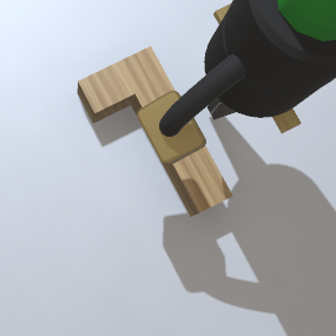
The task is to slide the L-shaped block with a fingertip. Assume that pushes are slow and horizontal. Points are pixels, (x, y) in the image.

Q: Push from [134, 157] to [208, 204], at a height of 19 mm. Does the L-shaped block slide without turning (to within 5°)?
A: No.
